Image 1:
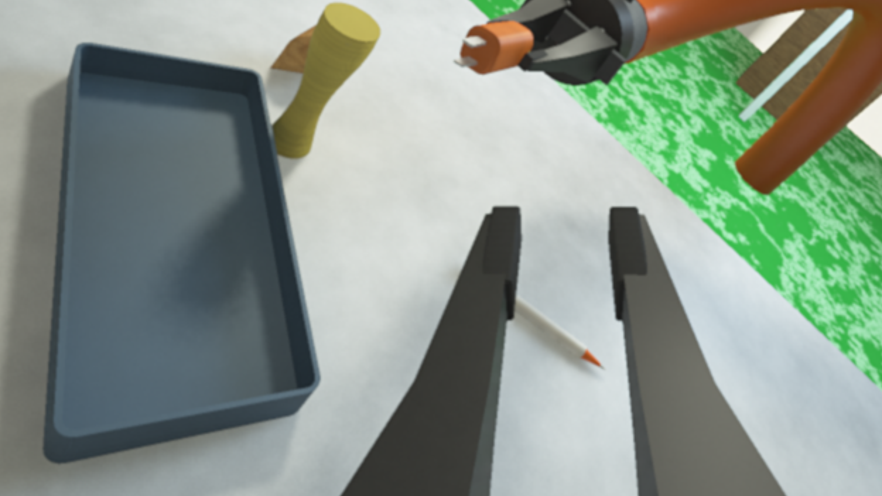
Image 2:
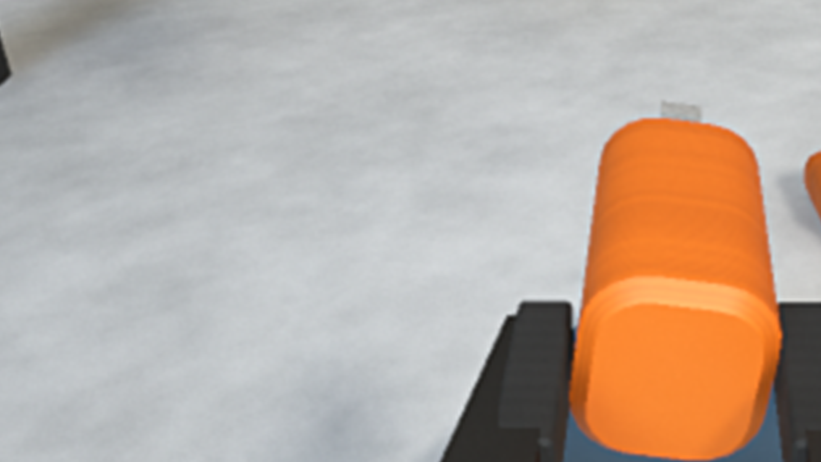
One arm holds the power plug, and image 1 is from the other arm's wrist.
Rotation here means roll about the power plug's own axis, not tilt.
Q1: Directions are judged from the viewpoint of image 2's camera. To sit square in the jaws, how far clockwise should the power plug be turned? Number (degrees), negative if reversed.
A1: -8.2
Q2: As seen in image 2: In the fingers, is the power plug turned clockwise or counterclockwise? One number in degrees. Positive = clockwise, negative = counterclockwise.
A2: +8.2
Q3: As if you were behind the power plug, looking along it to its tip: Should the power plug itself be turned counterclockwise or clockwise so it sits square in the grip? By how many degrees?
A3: Counterclockwise, 8.2 degrees
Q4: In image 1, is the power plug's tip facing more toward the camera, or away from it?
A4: Toward
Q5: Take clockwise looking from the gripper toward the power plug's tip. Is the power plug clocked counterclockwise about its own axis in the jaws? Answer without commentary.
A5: No
